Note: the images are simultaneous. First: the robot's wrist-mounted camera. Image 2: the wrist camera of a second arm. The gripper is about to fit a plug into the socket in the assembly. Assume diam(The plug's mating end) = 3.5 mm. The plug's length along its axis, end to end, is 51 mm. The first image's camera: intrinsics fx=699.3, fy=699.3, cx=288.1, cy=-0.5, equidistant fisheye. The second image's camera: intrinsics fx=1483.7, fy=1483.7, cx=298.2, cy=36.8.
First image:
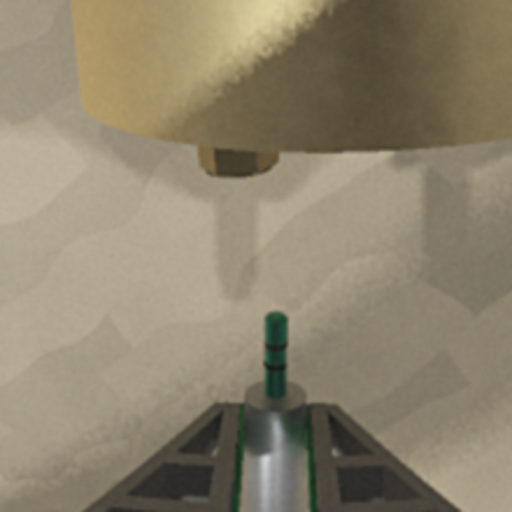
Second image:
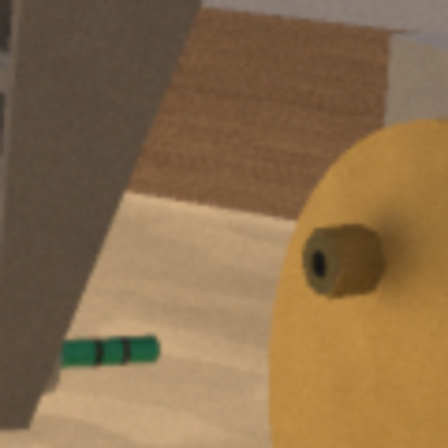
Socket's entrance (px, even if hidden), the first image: (239, 167)
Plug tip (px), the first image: (276, 314)
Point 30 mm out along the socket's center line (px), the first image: (260, 370)
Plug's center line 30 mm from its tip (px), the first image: (274, 474)
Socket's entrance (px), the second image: (319, 264)
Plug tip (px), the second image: (157, 348)
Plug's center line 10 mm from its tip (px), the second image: (80, 353)
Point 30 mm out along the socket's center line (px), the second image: (115, 292)
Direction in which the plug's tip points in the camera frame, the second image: [0.88, 0.04, 0.46]
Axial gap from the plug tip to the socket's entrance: 25.2 mm
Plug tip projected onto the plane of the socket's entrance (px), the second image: (326, 321)
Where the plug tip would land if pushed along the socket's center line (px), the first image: (261, 149)
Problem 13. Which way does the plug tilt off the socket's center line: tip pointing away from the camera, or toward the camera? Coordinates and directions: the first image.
Away
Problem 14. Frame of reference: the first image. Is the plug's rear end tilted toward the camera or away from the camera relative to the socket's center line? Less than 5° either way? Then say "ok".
ok
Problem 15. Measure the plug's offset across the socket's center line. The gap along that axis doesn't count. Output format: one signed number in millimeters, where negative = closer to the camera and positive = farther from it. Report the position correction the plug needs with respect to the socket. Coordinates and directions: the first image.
-7.0
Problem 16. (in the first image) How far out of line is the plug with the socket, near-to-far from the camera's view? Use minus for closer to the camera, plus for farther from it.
+7.0 mm
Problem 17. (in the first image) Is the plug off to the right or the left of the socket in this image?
The right
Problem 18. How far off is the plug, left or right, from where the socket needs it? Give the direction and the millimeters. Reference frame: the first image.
2.9 mm right
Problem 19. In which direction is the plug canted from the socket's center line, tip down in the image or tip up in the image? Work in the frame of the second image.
Down
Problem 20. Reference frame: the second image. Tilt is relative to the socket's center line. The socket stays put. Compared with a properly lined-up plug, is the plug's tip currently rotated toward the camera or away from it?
The tip is rotated 3.2° toward the camera.
